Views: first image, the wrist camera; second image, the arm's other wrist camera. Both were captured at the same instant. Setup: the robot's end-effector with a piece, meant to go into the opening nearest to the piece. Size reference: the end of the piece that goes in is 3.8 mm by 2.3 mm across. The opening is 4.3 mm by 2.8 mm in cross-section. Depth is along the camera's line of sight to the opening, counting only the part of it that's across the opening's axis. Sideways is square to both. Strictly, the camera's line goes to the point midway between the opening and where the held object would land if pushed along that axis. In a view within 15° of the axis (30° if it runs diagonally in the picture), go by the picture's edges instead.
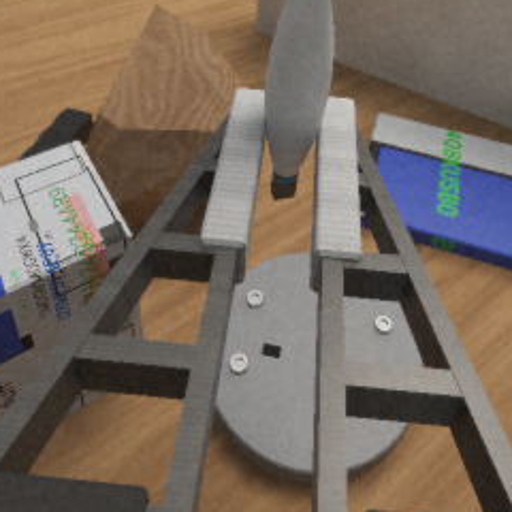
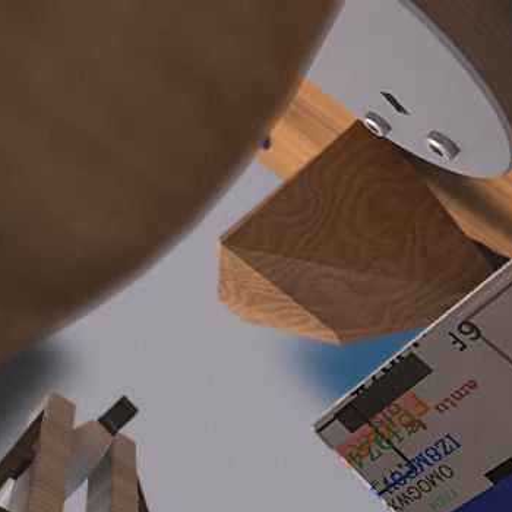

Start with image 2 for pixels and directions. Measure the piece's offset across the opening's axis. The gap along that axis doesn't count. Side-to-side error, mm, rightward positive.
2.4 mm

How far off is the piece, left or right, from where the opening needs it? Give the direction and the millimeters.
2.4 mm right

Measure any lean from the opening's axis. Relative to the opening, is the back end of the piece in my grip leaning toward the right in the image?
No

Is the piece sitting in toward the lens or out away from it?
in

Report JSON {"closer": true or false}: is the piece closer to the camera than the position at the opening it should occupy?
{"closer": true}
